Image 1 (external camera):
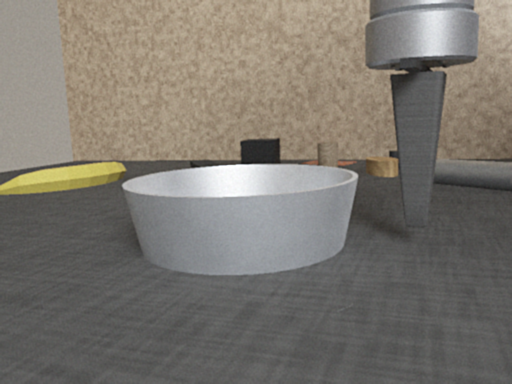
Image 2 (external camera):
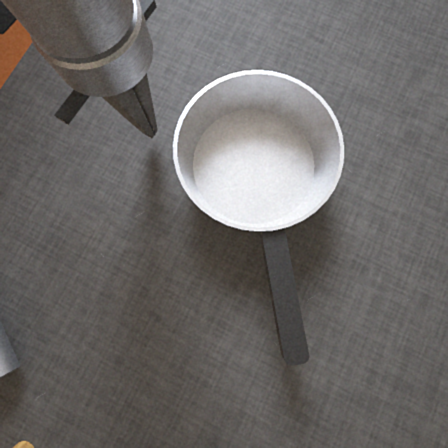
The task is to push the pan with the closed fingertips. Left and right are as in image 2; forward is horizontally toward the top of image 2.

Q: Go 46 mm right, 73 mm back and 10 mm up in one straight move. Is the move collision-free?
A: No
